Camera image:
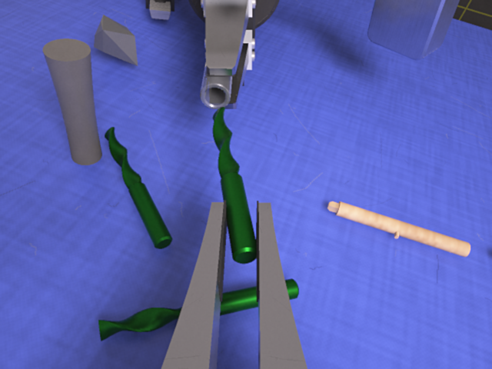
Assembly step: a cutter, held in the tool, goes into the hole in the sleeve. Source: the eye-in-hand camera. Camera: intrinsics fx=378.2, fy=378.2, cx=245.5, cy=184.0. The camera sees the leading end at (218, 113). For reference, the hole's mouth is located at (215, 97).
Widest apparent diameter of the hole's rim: 21 px
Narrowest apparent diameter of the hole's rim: 18 px
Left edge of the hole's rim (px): (204, 95)
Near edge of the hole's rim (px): (216, 88)
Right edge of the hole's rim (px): (225, 98)
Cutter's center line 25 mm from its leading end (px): (225, 149)
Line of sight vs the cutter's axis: 35°
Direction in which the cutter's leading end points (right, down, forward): [-0.16, -0.70, 0.69]
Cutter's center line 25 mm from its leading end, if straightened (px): (214, 151)
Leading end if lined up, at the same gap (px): (214, 100)
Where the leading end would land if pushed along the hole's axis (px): (219, 110)
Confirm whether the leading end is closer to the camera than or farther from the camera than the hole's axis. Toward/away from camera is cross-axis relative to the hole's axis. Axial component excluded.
Farther
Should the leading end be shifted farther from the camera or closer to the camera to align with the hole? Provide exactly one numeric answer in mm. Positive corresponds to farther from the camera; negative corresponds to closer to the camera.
-6.8
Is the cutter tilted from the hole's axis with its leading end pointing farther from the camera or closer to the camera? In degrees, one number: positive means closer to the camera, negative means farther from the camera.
-3
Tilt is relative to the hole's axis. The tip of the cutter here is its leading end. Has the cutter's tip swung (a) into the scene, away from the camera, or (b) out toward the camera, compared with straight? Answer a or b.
a
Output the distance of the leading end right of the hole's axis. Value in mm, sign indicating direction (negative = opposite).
2.4
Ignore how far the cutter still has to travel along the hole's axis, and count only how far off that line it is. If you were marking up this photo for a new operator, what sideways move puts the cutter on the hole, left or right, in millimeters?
Left, 2.4 mm
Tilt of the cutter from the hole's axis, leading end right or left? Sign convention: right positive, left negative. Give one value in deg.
-10
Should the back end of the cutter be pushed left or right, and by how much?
Left, 10°
